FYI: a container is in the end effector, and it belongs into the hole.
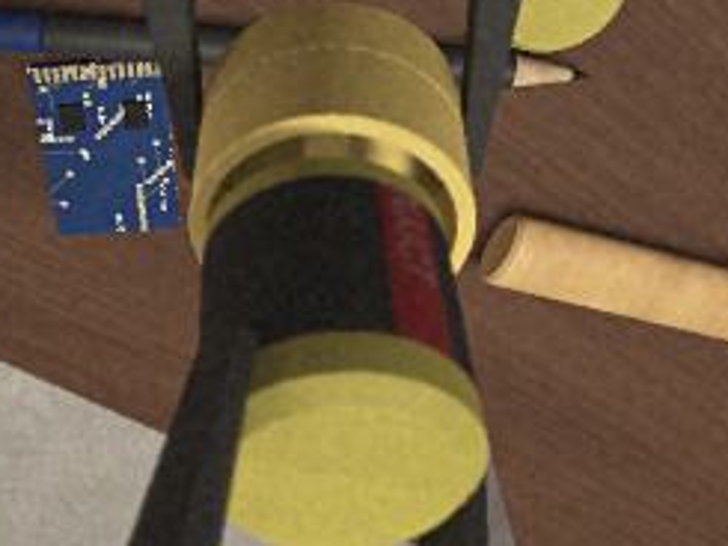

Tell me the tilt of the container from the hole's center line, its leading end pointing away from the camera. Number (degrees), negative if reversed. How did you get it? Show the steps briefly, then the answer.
If it were straight, the container would be seen about 44° from end-on
It's seen about 44° from end-on
Its tail end leans 44 - 44 = 0°
Final answer: 0
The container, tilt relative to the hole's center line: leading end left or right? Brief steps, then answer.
Leading end at (323, 236)
30 mm back along its center line: (341, 463)
If it were straight, that would be at (321, 460)
The difference has a component of 20.0 px right
At about 10.81 px/mm, that's 20.0 / 10.81 = 1.9 mm
Its tail end leans asin(1.9 / 30) = 4° that way, so its leading end points left
Final answer: Left
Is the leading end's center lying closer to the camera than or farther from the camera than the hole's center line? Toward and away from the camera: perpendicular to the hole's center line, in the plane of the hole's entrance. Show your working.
Leading end at (323, 236), hole at (331, 230)
Gap along the axis ≈ 3.3 mm
Pushed straight in, it lands at (323, 216)
Its miss has a component of 14.3 px closer to the camera
Scale that way ≈ 6.31 px/mm
Offset = 14.3 / 6.31 = 2.3 mm
Final answer: Closer
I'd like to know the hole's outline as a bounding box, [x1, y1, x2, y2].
[206, 133, 457, 315]
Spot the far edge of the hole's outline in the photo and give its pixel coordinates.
(331, 316)
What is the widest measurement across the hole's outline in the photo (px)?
252 px
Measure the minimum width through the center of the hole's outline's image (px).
183 px
